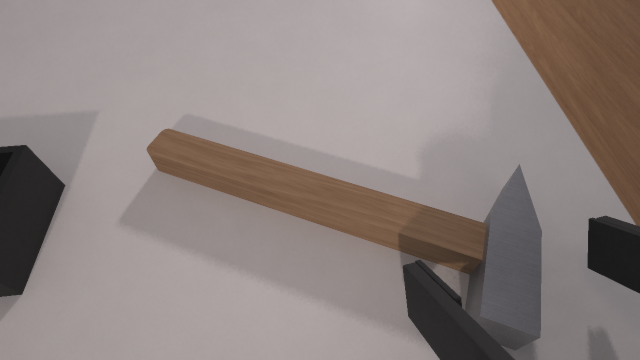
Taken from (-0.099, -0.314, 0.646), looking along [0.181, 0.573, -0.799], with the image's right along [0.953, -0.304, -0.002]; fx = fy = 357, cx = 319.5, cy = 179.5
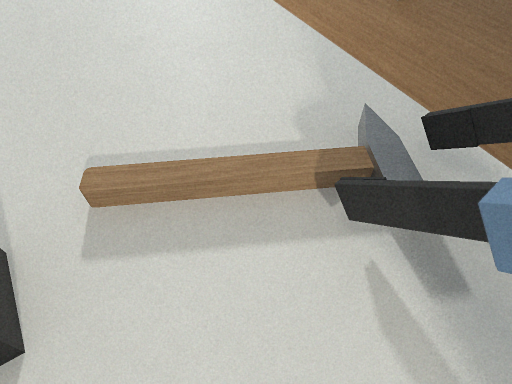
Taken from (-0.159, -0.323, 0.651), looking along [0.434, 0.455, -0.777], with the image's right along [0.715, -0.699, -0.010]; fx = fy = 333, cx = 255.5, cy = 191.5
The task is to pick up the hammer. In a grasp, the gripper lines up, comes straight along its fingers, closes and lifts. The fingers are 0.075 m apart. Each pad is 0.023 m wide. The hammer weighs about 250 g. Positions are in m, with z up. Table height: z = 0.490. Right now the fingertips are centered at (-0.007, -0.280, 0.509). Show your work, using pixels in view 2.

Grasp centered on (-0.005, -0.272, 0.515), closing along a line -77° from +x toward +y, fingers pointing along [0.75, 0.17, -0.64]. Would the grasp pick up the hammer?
Open fingertips: (325, 124) and (450, 171)
Their height above the table: 0.025 m
Way in: clear.
The fingers overlap it by 0.007 m from their tips.
They meet a corner or a slope.
That's too steep for friction to hold.
Answer: No.
